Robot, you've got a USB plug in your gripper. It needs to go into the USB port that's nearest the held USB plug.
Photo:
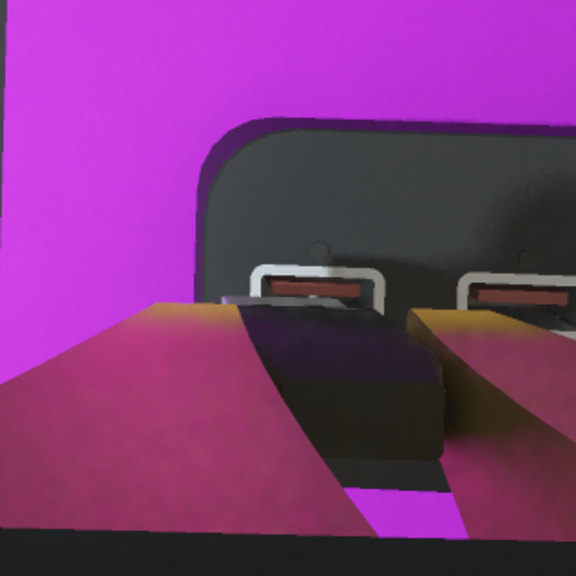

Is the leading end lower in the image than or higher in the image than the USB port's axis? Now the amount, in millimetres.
0.4 mm lower

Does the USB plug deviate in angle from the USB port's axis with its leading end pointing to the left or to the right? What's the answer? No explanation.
left

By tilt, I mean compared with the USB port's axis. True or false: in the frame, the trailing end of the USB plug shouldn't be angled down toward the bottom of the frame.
False

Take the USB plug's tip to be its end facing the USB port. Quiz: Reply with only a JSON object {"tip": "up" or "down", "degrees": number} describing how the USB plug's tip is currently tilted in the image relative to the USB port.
{"tip": "down", "degrees": 2.1}

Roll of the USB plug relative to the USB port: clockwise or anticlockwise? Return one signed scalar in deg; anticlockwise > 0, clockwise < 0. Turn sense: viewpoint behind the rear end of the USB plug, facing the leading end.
0.2

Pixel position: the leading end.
[279, 318]

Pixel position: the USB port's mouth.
[317, 298]

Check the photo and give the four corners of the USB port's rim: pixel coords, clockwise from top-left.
[261, 274], [374, 278], [373, 323], [259, 318]

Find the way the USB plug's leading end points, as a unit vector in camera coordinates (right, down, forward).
[0.00, 0.03, 1.00]

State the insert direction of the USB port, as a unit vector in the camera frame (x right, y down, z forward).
[0.05, -0.01, 1.00]

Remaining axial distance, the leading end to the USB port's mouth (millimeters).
Hard to tell when looking along the axis: probably 1 to 14 mm. A look from the side would help.

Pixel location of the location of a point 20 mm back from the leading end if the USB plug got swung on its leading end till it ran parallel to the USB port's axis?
[303, 372]

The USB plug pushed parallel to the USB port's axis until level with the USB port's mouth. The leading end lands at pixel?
[271, 301]
